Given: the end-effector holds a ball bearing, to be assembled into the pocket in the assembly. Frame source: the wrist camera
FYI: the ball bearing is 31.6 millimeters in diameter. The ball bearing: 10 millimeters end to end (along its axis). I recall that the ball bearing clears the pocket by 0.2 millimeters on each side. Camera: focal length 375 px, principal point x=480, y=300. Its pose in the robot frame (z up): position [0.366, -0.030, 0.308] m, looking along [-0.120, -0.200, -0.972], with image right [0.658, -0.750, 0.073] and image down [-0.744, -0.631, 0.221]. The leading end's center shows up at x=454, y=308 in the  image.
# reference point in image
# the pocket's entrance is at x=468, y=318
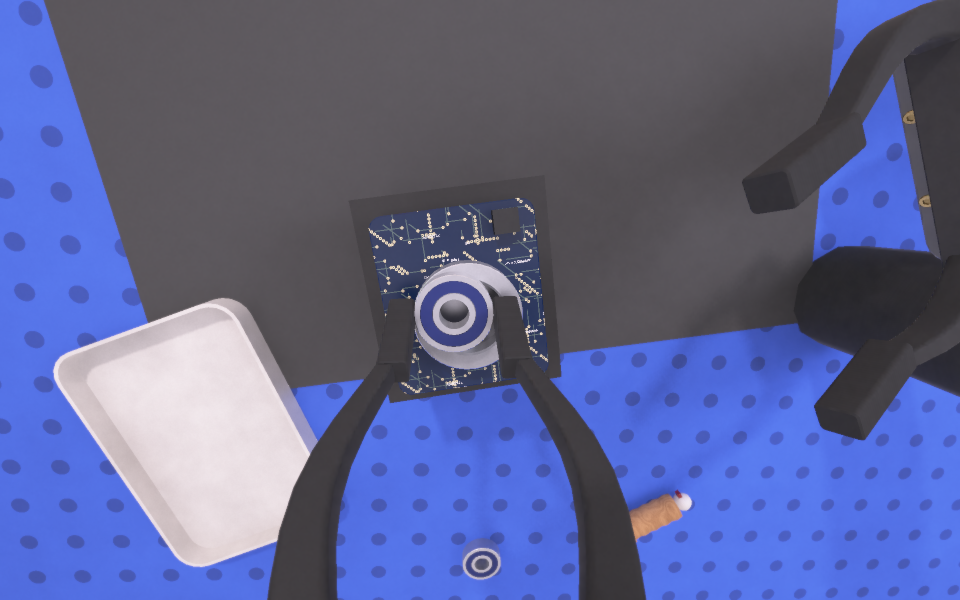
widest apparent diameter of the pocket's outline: 75 px
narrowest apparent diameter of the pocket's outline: 72 px
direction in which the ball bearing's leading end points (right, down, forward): [-0.06, -0.21, 0.98]
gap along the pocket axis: 0.4 mm
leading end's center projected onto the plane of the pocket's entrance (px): x=454, y=308
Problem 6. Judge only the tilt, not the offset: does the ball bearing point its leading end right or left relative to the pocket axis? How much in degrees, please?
right, 1°
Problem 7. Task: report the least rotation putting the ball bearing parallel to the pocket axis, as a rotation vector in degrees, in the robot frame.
[1, 0, 0]
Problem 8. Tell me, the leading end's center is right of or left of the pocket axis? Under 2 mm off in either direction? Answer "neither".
left
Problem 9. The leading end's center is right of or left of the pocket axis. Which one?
left
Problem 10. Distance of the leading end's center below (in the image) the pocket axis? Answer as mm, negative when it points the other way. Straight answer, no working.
-4.4
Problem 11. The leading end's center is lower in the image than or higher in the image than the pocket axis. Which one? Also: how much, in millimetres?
higher, 4.4 mm
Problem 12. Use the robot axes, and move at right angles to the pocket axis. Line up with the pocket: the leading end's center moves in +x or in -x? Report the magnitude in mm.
+x, 0.7 mm
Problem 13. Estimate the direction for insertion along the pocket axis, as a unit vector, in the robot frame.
[0.00, 0.00, -1.00]
